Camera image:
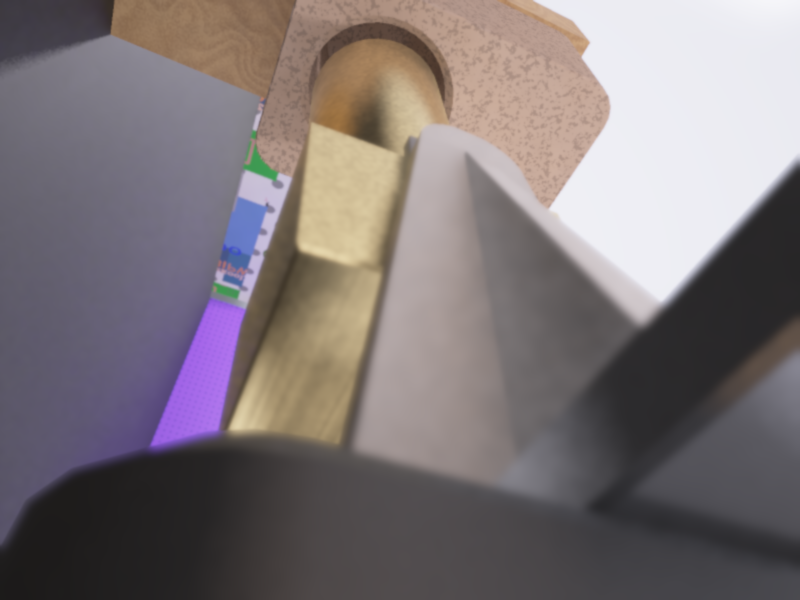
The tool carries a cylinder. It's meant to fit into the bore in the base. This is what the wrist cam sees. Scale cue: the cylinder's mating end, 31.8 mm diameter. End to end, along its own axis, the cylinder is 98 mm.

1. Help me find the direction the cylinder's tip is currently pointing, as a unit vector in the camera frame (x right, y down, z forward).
[-0.06, -0.64, 0.76]
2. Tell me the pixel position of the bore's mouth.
(376, 97)
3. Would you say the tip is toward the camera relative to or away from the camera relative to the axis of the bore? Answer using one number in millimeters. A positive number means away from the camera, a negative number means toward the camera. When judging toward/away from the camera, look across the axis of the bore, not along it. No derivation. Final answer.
0
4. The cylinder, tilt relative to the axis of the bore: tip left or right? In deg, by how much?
5° left
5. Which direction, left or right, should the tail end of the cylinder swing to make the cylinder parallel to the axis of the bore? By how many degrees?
5° left
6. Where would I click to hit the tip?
(375, 101)
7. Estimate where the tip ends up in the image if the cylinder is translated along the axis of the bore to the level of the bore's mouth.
(376, 97)
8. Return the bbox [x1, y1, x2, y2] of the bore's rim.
[307, 24, 445, 161]
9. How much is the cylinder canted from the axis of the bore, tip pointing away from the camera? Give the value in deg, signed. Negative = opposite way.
-1
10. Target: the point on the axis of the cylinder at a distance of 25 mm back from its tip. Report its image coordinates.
(379, 146)
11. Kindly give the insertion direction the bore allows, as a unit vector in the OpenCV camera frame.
[0.03, -0.62, 0.79]
